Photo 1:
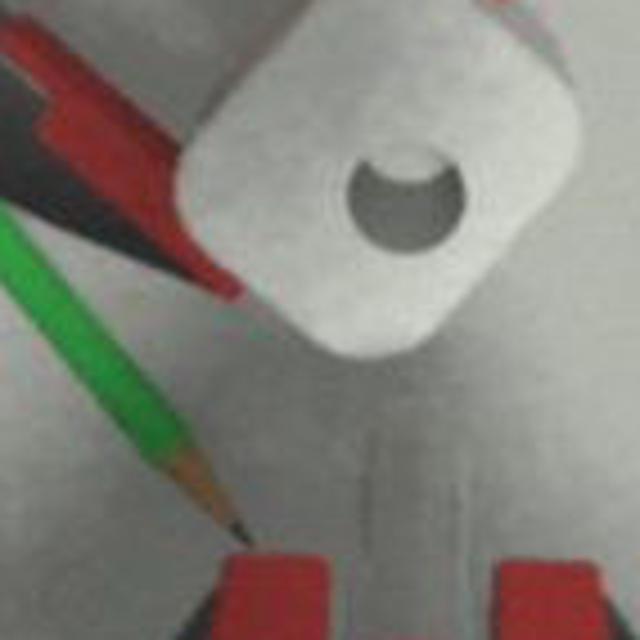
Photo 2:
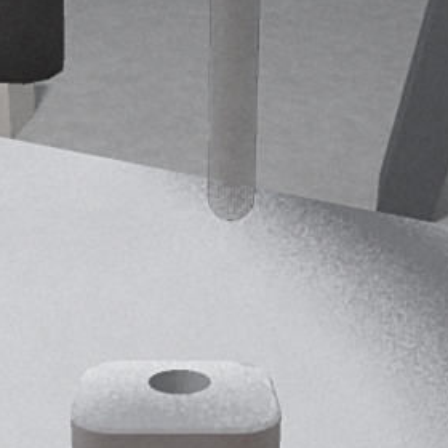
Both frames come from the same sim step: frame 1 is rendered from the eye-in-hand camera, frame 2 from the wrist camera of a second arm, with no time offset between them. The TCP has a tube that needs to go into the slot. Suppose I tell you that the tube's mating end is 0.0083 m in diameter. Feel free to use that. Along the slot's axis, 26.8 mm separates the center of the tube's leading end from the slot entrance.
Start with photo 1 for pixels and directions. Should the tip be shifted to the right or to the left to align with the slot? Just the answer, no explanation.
left
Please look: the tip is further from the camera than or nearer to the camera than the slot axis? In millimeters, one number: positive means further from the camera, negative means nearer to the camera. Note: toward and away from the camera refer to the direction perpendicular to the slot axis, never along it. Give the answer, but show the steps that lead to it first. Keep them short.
Photo 1: tip at (413, 432), slot at (406, 197)
Photo 2: tip at (230, 220), slot at (179, 381)
Let g be the gap along the axis, d the offset away from photo 1's camera, and s the offset to the right in photo 1
s ≈ 1.3 mm
In photo 1 it looks 19.2 mm out along the axis: 0.26 g + 0.97 d - 0.01 s = 19.2
In photo 2 it looks 28.2 mm out along the axis: 0.92 g + 0.25 d + 0.3 s = 28.2
Solving: g = 26.8 mm, d = 12.6 mm
Answer: 12.6
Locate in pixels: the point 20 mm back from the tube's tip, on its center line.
(411, 532)
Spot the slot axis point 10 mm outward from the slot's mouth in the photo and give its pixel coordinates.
(405, 226)
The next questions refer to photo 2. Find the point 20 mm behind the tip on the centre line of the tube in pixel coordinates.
(232, 103)
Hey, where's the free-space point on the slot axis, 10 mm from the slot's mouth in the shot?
(179, 327)
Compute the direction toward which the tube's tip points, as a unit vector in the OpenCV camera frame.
[0.00, 0.96, 0.28]
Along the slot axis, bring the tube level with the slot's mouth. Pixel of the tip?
(227, 362)
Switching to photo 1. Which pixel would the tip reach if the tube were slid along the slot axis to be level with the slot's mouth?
(416, 329)
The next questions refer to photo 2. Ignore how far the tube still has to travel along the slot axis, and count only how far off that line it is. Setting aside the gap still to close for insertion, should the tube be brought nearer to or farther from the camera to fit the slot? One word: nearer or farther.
nearer
